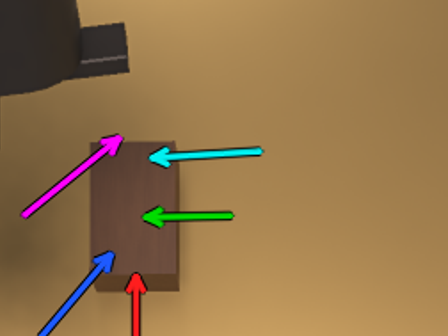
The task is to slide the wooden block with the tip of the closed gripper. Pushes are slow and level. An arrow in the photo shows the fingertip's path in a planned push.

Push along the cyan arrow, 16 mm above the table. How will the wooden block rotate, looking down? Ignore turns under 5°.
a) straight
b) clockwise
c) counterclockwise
c

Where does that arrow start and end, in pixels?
From (259, 151) to (152, 157)
